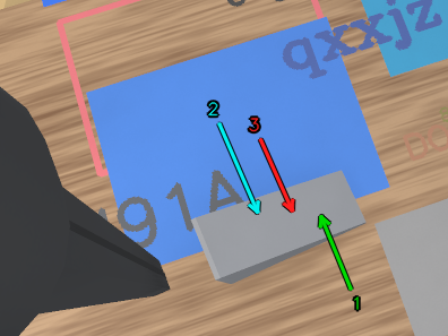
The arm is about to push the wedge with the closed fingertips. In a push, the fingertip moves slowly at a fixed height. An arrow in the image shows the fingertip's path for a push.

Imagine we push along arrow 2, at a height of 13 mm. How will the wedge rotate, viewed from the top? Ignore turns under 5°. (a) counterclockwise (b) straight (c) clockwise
b

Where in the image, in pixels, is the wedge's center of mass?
(266, 231)

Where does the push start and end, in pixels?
From (219, 124) to (257, 211)
